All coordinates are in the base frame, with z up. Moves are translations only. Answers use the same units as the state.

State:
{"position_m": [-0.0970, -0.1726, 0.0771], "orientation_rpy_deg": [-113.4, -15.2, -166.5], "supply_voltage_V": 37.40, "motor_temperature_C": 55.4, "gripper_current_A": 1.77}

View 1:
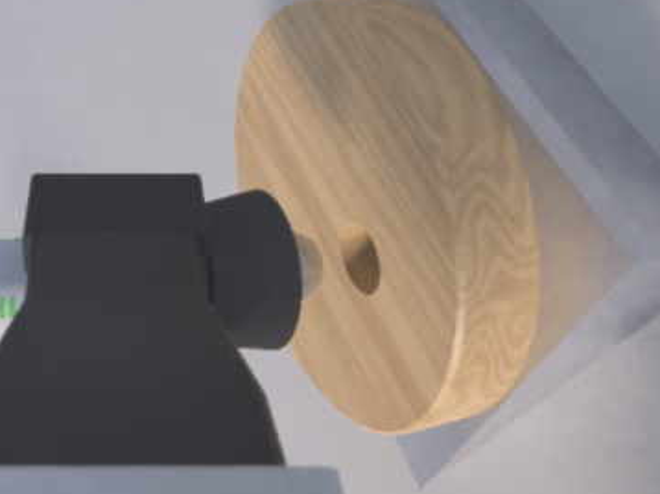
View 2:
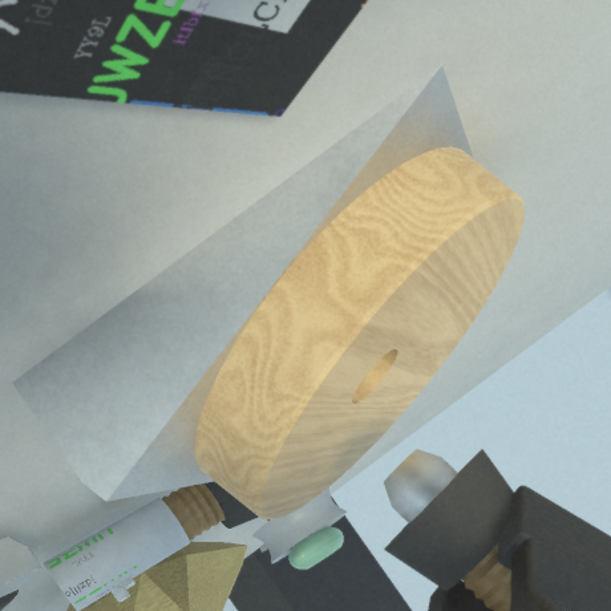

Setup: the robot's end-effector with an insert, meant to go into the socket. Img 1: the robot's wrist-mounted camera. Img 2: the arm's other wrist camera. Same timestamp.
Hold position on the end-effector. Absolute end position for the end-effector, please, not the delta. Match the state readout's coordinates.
[-0.0970, -0.1726, 0.0771]
